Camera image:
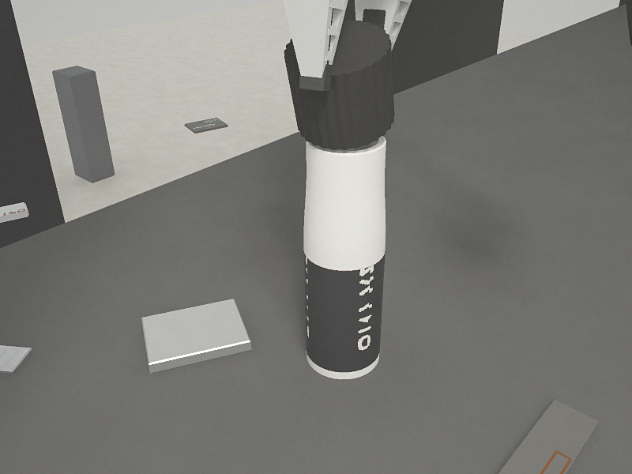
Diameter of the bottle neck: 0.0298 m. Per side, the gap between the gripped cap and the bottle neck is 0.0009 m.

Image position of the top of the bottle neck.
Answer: (345, 138)

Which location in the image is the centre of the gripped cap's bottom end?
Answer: (345, 119)

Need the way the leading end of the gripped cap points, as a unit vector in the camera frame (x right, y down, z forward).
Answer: [0.12, 0.69, 0.72]

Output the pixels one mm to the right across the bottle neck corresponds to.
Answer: 2.7

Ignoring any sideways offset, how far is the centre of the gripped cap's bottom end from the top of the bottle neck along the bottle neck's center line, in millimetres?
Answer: 7.1 mm

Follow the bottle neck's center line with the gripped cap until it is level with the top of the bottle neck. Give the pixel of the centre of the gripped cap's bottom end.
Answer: (345, 137)

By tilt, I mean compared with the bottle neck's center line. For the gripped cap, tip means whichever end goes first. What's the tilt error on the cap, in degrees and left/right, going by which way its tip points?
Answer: 6.2° right

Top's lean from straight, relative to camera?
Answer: 16.9° toward the camera.

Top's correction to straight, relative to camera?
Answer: 16.9° away from the camera.
